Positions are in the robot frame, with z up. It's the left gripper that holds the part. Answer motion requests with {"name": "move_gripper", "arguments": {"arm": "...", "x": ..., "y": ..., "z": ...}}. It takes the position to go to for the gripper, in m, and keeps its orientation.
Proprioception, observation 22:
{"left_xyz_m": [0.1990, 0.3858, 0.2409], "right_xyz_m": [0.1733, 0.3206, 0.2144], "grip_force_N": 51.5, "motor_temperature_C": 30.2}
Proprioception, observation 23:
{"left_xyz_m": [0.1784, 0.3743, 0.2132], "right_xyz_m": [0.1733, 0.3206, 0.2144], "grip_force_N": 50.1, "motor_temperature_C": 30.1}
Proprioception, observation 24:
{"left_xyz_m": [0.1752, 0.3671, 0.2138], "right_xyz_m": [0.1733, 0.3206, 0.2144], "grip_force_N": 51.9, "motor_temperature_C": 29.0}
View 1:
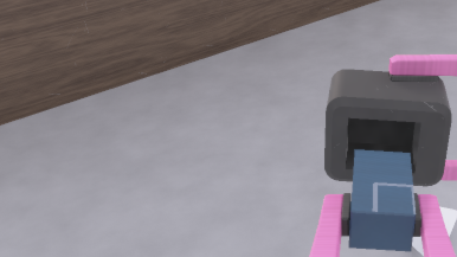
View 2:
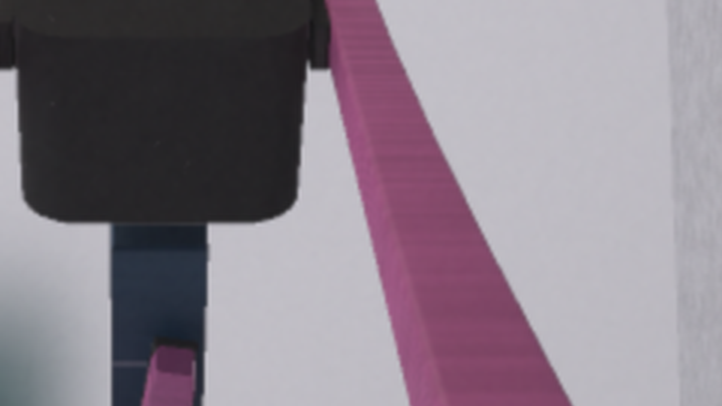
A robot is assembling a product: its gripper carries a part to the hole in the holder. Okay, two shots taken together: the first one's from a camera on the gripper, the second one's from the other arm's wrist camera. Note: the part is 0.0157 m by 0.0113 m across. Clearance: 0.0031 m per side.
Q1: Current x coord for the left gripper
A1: 0.1752 m
